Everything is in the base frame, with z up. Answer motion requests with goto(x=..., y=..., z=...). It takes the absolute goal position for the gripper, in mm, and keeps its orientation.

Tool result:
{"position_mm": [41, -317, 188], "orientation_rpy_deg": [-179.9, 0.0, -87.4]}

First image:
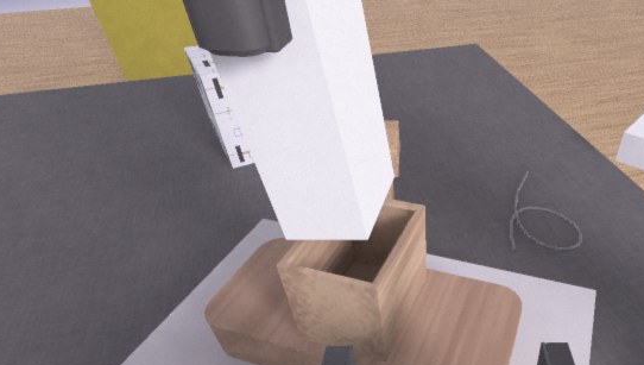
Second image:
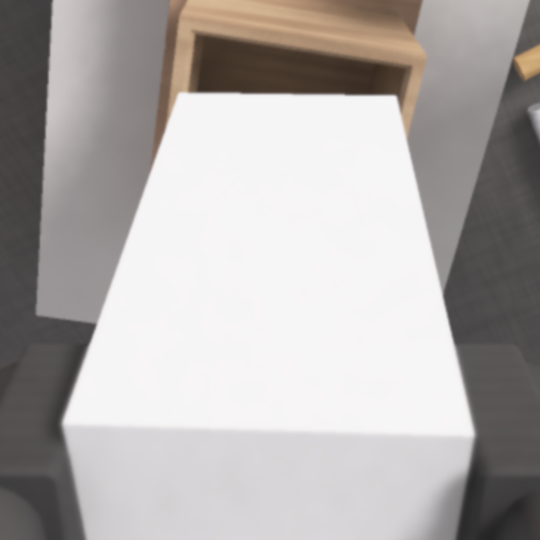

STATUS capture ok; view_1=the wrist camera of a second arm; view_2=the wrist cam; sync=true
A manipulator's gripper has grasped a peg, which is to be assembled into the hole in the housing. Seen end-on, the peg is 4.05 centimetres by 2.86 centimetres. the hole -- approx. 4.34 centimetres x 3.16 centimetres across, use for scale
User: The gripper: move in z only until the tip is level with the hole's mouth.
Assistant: goto(x=41, y=-317, z=176)
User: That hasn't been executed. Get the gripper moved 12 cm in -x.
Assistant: goto(x=-79, y=-317, z=188)
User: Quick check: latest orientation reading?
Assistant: [-179.9, 0.0, -87.4]
